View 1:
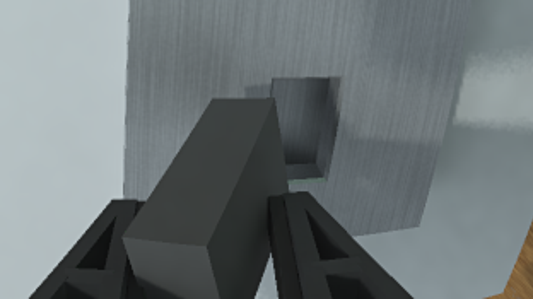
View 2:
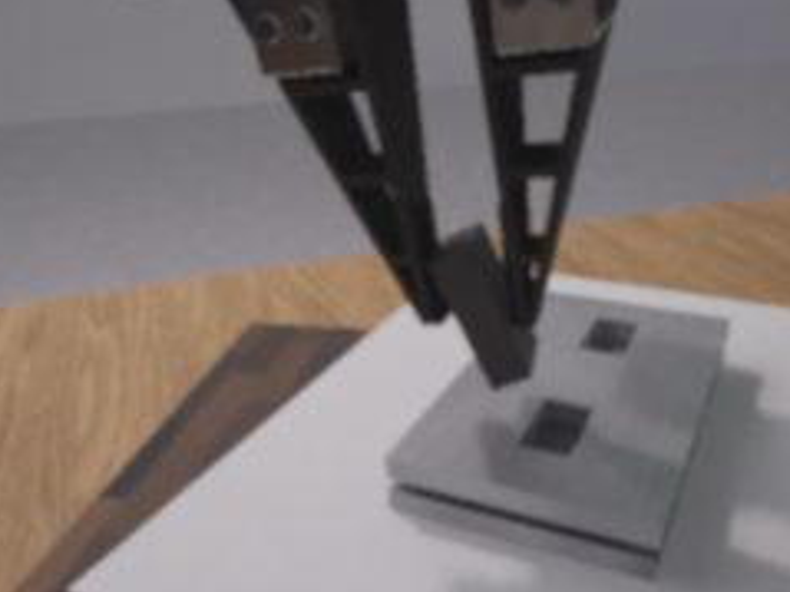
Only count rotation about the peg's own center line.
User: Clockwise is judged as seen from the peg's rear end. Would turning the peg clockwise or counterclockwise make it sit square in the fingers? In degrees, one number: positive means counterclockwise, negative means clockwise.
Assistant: -8.6
